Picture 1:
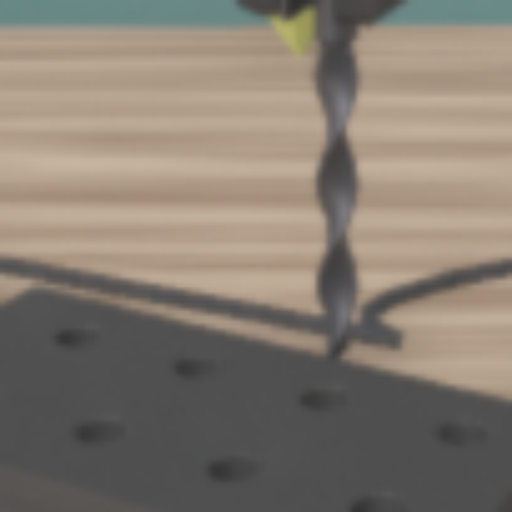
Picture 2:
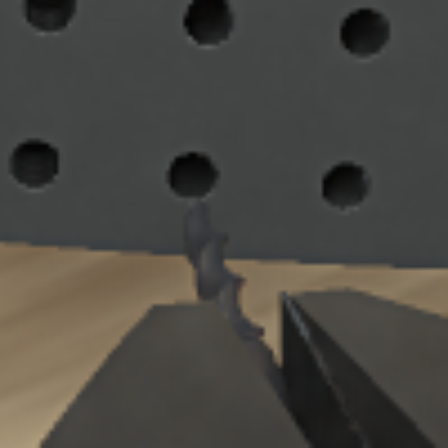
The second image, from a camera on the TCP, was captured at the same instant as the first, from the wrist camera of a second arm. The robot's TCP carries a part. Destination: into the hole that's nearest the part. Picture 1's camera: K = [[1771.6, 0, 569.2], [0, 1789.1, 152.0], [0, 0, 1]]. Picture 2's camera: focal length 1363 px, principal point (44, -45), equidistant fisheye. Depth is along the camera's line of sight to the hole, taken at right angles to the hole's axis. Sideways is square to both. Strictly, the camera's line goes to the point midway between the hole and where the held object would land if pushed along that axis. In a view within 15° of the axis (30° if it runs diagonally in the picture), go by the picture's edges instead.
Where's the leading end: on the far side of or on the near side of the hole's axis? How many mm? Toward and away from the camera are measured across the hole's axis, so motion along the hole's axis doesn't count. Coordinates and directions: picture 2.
far side, 3.9 mm
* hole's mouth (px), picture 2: (192, 177)
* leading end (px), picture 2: (198, 220)
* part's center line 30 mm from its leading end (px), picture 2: (234, 324)
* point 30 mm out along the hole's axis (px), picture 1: (318, 159)
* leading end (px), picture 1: (337, 351)
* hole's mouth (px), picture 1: (325, 397)
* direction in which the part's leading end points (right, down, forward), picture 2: [0.00, -0.14, 0.99]

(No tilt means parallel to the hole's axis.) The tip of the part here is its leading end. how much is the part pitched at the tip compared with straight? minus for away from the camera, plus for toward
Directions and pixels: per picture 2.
+2.0°
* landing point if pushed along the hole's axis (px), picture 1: (338, 382)
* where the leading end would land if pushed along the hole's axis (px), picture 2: (194, 210)

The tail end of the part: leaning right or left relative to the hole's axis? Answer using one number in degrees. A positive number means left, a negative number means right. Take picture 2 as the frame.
1.1

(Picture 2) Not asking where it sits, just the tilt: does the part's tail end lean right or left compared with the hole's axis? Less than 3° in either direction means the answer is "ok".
ok
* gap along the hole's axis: 4.2 mm
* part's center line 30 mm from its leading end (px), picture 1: (336, 110)
